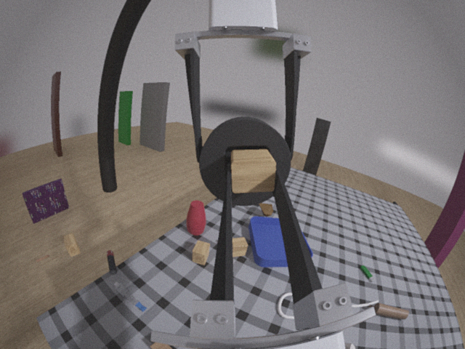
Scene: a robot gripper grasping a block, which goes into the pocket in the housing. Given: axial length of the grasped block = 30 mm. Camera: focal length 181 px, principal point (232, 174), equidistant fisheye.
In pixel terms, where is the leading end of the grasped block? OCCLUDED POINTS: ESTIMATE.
(249, 163)
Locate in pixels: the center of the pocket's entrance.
(247, 163)
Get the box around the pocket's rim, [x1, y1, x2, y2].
[224, 146, 269, 180]
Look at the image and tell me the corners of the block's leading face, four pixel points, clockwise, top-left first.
(231, 150), (268, 149), (267, 175), (232, 177)
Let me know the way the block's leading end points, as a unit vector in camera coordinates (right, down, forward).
[-0.01, -0.40, 0.91]
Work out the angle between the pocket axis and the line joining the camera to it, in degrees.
21.1°
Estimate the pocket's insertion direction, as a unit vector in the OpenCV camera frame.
[-0.01, -0.40, 0.91]
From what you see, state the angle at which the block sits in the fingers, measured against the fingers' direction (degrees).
16.2°
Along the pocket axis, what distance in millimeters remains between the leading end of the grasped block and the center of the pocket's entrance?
Hard to tell at this size: probably 0 to 11 mm. A closer look would help.
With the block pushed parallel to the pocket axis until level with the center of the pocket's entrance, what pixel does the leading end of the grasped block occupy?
(249, 163)
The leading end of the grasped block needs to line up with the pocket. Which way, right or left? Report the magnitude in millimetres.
Left, 2.3 mm
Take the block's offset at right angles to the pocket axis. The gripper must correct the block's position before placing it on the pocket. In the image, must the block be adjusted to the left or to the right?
To the left
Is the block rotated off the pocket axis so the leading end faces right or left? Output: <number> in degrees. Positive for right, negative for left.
+0.1
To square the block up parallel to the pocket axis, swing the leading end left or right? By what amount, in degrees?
Left, 0.1°
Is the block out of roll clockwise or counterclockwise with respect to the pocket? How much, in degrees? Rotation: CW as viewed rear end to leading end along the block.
0.0°
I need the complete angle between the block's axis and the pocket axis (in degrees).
0.1°
